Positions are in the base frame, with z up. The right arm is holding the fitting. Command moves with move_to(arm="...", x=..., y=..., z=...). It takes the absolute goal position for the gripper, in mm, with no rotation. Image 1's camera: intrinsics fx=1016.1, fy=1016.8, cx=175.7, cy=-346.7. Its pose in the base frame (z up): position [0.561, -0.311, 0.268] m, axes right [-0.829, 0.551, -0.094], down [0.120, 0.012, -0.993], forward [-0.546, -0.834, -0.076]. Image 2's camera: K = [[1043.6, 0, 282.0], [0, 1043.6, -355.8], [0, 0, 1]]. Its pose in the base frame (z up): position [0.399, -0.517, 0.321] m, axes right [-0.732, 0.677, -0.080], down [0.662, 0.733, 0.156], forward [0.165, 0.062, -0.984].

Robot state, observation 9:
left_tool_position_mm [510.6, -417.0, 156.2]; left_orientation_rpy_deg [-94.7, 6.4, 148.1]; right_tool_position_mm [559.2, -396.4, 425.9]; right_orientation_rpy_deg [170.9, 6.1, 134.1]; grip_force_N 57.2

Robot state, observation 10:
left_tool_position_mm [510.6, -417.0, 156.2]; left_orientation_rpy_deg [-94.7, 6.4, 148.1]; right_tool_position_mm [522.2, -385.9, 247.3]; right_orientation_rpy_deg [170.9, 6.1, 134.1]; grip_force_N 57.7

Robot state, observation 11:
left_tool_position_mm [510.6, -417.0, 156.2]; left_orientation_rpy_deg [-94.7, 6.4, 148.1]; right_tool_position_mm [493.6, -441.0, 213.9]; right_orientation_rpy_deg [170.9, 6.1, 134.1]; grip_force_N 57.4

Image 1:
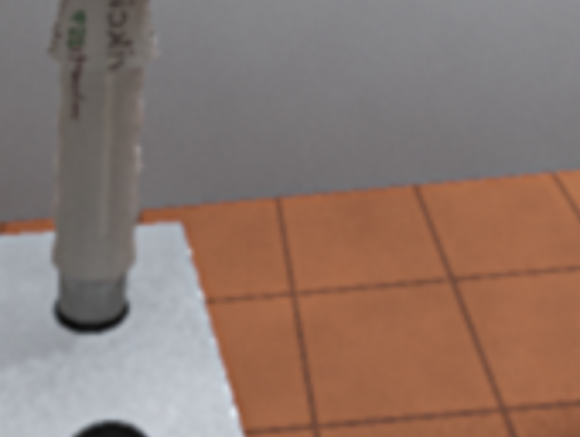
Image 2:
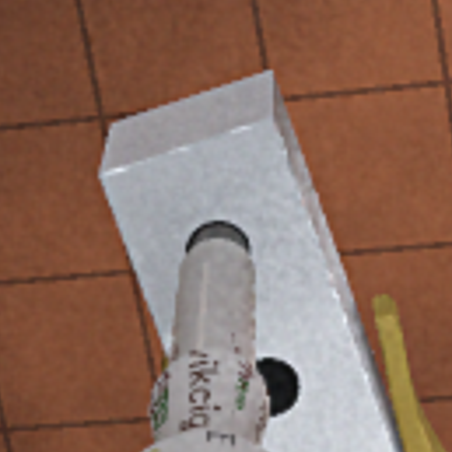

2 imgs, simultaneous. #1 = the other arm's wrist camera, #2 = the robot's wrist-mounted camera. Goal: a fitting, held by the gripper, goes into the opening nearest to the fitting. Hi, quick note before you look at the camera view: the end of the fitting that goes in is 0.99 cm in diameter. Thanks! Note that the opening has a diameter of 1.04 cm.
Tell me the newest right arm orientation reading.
[170.9, 6.1, 134.1]
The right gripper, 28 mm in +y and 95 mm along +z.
move_to(arm="right", x=493.6, y=-413.0, z=308.9)
